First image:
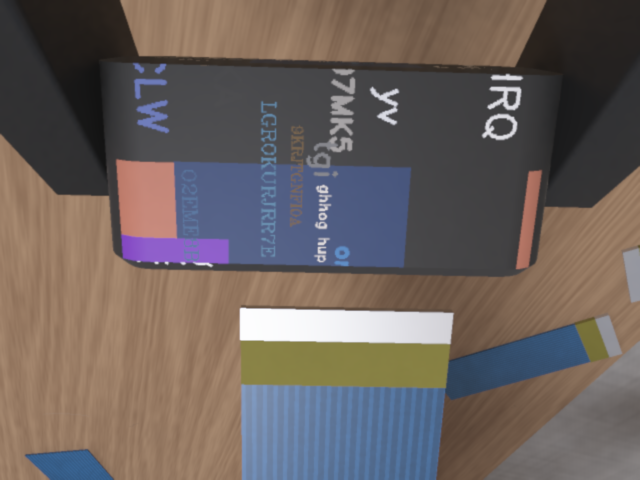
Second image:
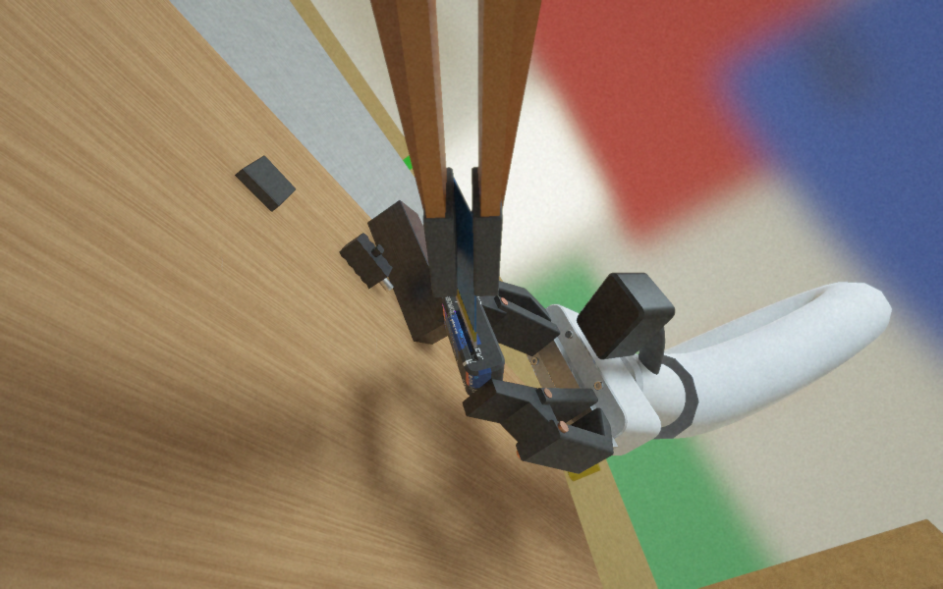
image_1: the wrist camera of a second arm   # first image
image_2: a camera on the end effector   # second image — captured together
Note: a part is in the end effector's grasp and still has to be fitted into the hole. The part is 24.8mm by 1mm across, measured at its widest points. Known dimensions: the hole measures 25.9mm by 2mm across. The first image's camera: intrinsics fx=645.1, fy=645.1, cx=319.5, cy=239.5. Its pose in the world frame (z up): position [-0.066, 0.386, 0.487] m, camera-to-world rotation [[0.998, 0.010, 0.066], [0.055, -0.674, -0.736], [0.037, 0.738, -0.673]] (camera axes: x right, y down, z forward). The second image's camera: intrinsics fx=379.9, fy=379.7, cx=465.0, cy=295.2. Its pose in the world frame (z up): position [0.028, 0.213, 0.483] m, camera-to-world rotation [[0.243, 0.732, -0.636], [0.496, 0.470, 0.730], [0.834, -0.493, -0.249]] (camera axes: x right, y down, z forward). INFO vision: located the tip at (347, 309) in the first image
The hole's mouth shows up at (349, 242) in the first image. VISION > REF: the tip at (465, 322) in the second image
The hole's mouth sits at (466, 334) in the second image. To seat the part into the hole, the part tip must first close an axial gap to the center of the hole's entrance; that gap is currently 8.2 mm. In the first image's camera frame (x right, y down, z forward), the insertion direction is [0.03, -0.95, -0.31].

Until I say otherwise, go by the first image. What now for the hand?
It's lined up and straight, so slide it straight in.

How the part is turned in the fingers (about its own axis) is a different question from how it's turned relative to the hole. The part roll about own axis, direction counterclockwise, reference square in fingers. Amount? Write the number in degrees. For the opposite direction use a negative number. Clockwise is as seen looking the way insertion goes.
+15.6
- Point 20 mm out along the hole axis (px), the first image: (342, 396)
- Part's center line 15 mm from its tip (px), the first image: (341, 419)
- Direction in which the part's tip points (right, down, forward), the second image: [0.02, 0.65, 0.76]
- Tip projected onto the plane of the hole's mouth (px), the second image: (466, 334)
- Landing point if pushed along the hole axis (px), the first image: (350, 242)
